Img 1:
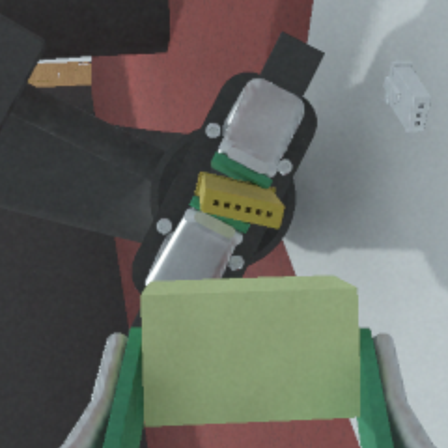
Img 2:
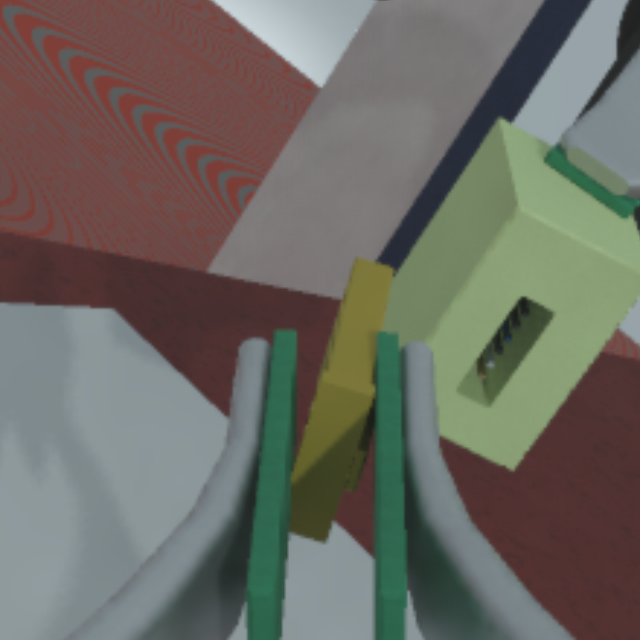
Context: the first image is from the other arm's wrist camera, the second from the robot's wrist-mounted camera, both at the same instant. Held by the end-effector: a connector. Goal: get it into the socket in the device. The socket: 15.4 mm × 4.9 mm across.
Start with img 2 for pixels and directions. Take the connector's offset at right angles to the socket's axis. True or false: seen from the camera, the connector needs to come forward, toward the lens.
False
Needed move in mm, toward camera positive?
-12.5 mm
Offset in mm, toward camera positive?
12.5 mm
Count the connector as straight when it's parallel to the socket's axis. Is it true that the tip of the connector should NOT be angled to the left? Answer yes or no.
no
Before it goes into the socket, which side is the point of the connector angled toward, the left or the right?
It's angled toward the right.
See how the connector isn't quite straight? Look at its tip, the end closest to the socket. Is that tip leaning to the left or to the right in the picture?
Right
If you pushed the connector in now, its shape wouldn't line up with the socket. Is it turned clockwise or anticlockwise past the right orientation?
It's turned anticlockwise past it.
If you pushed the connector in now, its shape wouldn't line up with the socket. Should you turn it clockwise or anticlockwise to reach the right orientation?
Turn it clockwise.
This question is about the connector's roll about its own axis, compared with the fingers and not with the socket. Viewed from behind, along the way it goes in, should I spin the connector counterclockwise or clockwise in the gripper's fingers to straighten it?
counterclockwise
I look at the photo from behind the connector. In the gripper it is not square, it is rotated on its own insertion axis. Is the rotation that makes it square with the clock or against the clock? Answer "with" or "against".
against
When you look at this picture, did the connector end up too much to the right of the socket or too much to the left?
left
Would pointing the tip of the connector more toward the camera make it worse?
No
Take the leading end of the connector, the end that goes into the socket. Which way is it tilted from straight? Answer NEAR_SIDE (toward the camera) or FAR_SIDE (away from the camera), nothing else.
FAR_SIDE
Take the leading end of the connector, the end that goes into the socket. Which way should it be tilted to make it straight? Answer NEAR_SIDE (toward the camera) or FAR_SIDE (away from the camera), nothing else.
NEAR_SIDE
